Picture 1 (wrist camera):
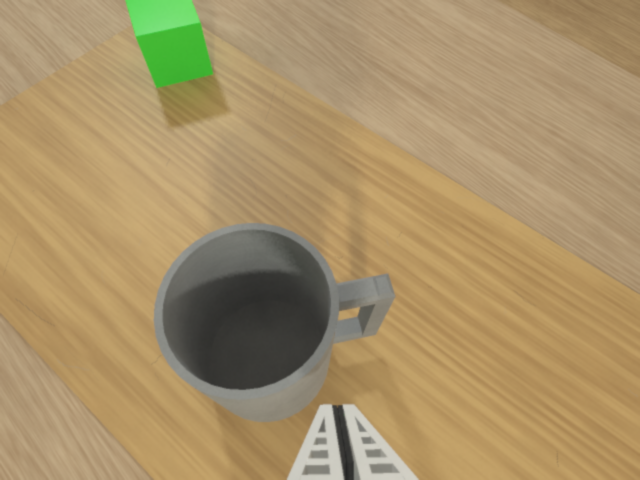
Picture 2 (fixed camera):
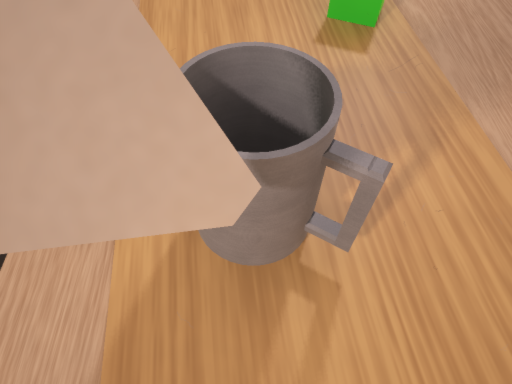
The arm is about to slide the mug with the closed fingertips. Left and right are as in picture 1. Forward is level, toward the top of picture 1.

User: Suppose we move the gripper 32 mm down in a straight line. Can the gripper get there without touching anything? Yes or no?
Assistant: Yes
